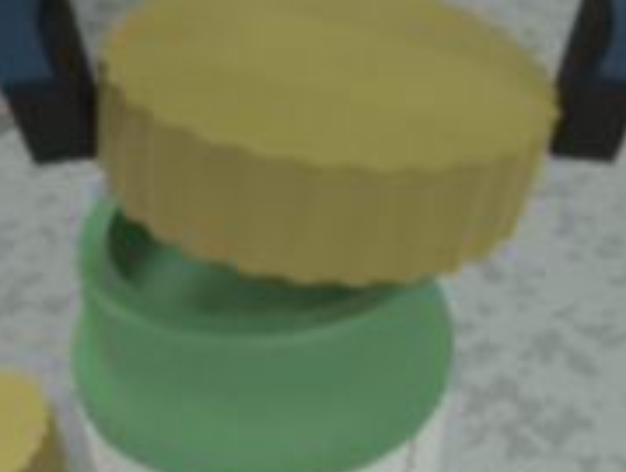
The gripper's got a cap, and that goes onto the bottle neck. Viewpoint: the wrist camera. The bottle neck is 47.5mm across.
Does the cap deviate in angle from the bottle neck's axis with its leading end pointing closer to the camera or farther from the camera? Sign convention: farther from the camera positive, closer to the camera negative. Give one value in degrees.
0
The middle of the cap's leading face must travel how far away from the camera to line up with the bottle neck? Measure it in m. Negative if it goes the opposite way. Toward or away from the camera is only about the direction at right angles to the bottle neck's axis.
0.001
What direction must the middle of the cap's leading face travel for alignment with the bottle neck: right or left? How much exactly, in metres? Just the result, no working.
Left, 0.007 m
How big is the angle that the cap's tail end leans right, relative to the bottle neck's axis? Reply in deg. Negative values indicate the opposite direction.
7
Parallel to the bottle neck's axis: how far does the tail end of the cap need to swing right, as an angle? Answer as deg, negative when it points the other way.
-7
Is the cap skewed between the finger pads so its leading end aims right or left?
Left
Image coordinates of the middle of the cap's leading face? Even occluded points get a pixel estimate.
(316,157)
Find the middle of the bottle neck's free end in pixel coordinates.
(257,222)
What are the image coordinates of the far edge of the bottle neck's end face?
(259,135)
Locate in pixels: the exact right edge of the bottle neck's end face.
(434,222)
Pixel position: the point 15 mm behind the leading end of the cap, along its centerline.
(333,54)
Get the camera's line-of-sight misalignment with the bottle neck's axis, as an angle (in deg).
54°
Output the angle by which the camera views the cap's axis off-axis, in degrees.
58°
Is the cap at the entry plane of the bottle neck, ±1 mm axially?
No
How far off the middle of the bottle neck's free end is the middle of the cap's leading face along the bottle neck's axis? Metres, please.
0.011 m
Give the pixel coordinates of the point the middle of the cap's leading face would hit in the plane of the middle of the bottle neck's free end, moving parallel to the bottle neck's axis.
(314,224)
